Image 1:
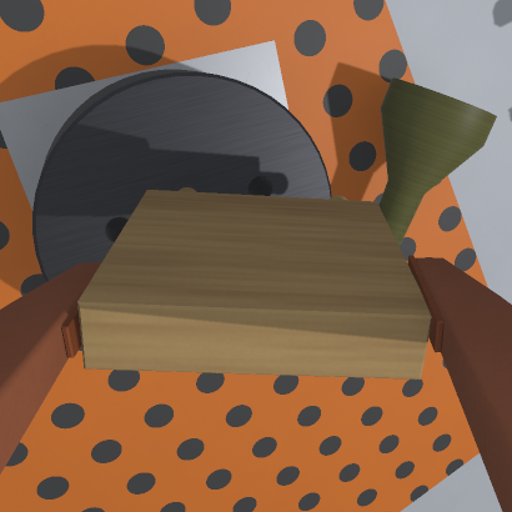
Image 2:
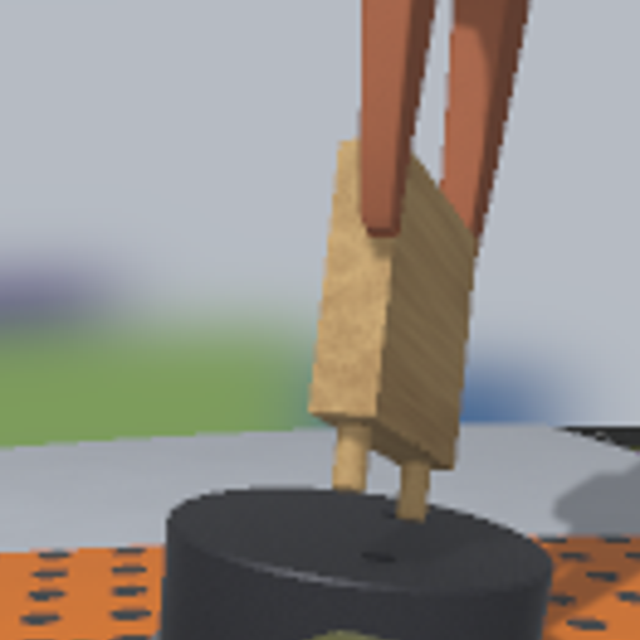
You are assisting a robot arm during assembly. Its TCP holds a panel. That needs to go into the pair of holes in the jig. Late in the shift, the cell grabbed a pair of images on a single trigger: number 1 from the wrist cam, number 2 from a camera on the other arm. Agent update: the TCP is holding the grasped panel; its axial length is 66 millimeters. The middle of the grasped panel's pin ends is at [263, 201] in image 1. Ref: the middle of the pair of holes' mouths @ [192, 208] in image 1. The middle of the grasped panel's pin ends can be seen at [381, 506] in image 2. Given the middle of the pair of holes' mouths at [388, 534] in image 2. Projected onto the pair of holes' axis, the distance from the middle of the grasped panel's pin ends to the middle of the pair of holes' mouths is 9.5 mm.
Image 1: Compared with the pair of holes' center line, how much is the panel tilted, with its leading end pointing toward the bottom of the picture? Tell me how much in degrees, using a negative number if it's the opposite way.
-6
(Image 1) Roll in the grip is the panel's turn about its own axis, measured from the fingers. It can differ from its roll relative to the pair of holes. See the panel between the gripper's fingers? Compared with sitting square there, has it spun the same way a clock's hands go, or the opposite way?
It has spun the same way as a clock's hands, by 5°.
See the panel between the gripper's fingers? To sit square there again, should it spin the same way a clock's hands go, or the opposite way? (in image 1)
It should spin the opposite way to a clock's hands, by 5°.
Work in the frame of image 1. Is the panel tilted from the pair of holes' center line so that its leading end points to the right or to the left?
right
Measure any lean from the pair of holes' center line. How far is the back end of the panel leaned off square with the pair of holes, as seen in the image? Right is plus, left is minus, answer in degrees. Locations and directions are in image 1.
-18°
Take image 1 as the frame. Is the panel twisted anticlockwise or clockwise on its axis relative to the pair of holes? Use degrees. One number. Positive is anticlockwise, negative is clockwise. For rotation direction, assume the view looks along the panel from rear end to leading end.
-15
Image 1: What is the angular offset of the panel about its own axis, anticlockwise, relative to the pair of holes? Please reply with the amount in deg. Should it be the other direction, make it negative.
-15
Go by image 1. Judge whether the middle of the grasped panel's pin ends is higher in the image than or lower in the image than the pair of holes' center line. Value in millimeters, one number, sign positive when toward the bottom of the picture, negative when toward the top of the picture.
-2.7
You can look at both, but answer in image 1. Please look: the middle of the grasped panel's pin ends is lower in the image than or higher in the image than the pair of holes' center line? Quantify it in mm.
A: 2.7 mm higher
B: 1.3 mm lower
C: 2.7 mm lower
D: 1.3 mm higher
A
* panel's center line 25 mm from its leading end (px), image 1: [261, 239]
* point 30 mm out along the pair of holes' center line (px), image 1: [216, 241]
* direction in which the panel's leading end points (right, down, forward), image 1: [-0.04, -0.40, 0.92]
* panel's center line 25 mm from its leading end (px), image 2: [395, 382]
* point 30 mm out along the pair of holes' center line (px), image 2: [405, 394]
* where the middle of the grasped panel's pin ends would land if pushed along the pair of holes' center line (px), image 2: [375, 553]
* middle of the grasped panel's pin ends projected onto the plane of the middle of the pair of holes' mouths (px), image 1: [253, 193]
